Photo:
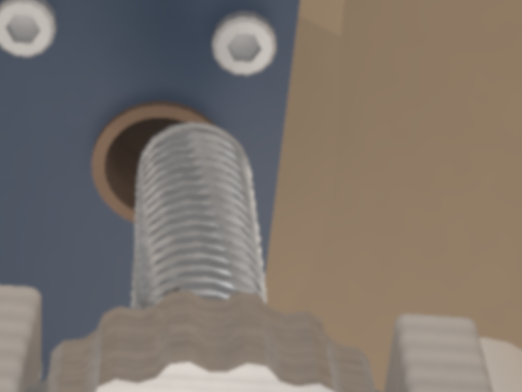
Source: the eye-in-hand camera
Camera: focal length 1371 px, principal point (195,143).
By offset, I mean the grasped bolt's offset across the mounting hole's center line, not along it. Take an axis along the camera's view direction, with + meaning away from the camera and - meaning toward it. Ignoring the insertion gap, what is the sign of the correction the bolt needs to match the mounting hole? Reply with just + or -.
+
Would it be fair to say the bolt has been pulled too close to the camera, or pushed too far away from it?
pulled
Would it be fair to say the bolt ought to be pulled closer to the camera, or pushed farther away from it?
pushed
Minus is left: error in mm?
4 mm
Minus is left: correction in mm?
-4 mm
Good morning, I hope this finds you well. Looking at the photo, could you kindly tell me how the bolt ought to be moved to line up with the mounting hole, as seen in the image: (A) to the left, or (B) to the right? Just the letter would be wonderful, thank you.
A
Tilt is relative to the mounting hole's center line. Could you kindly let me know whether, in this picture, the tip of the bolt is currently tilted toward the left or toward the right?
The tip is tilted toward the left.
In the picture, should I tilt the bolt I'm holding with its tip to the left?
No
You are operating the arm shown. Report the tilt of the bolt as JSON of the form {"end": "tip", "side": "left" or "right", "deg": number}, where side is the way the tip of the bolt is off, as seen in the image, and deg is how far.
{"end": "tip", "side": "left", "deg": 2}
